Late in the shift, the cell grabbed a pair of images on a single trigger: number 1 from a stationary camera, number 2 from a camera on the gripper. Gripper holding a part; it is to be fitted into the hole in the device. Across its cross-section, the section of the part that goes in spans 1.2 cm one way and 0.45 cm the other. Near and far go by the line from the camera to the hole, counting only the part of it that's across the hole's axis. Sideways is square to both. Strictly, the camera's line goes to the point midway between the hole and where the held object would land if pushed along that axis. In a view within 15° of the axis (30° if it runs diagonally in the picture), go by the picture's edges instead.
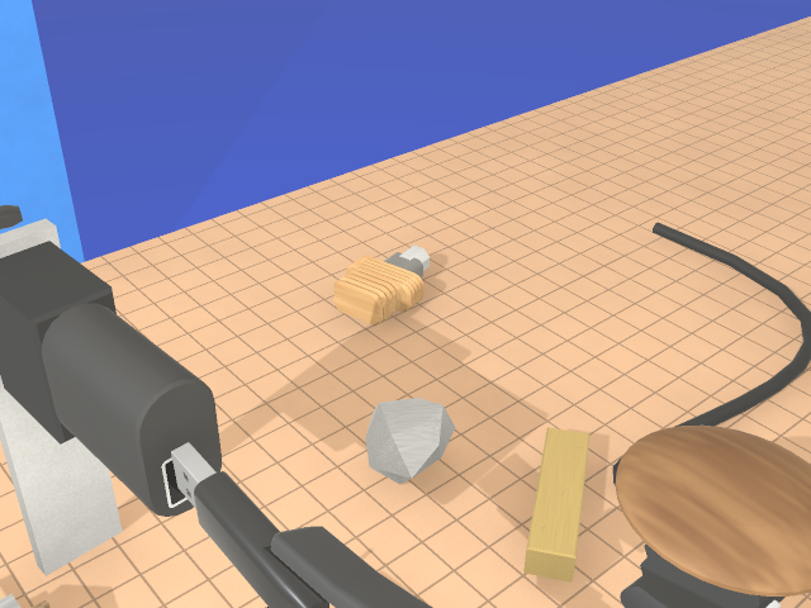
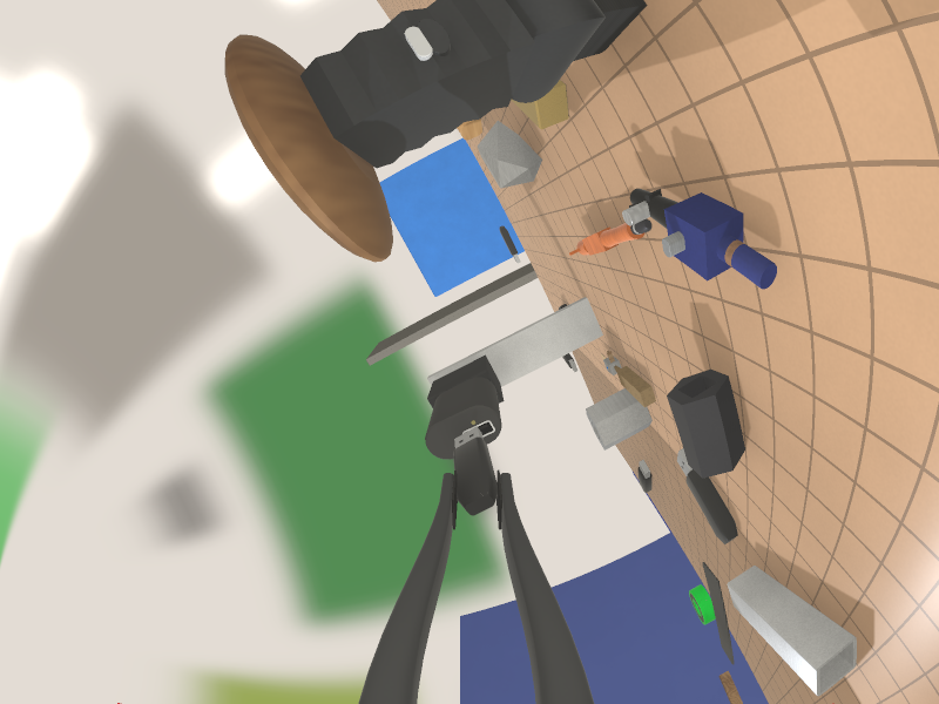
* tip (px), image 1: (183, 464)
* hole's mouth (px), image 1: (177, 479)
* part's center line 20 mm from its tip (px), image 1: (232, 520)
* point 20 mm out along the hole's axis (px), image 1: (230, 527)
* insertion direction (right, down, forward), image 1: [-0.70, -0.39, 0.60]
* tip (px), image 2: (468, 436)
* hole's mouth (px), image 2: (478, 431)
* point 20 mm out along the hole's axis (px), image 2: (479, 453)
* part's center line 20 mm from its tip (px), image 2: (471, 459)
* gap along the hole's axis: 2 mm
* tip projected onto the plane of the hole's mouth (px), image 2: (468, 434)
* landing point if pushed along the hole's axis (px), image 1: (178, 461)

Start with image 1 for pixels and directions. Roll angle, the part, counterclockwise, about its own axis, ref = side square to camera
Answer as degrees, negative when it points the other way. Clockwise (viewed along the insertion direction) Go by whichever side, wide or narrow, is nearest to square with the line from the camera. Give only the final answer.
-20

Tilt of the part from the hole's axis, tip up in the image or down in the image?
up

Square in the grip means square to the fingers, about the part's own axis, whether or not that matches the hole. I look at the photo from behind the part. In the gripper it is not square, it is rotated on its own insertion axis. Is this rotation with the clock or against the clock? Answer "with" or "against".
against

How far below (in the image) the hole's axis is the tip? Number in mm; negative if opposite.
-3

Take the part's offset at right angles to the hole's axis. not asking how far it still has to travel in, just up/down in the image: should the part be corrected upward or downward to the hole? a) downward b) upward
a

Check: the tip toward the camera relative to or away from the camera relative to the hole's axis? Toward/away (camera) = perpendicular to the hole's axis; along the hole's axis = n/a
toward

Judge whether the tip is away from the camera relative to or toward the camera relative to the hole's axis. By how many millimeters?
4 mm toward

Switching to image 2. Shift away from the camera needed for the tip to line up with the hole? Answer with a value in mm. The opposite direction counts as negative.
-1

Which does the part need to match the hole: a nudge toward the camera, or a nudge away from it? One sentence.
It needs a nudge toward the camera.

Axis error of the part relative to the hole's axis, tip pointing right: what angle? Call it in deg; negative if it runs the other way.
-6

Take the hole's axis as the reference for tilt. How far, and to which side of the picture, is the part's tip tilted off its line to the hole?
6° to the left
